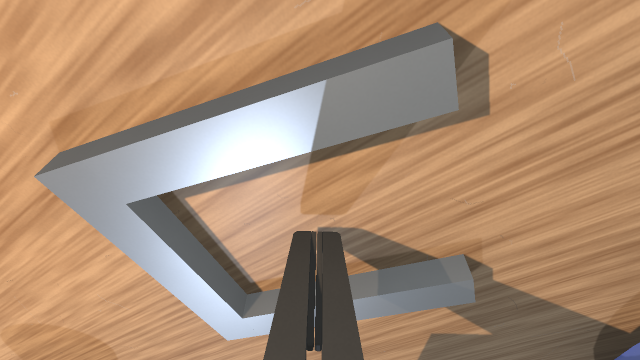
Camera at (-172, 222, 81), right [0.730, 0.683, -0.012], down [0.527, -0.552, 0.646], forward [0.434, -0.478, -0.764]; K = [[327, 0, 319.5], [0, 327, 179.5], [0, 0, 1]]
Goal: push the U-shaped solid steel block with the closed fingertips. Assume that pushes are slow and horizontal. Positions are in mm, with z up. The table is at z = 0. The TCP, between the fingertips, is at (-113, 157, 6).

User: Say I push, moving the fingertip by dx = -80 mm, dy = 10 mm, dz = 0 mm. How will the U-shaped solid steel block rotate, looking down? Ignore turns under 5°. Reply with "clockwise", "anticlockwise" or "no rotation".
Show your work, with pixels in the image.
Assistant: The push goes from (316, 234) to (91, 56).
In the image, it goes mostly left.
The center of mass is at (265, 244).
The push's line passes above the center of mass.
Pushing left, above the center of mass, turns it counterclockwise.
Answer: anticlockwise
